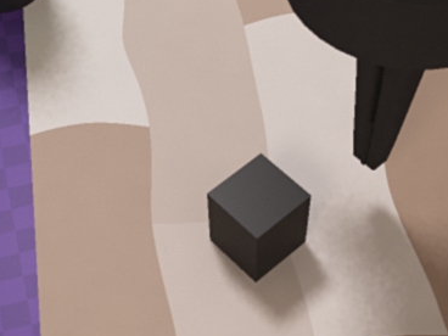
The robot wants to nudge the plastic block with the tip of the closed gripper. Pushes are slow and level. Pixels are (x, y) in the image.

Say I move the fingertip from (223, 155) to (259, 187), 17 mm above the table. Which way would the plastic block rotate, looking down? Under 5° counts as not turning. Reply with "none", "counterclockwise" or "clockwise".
clockwise
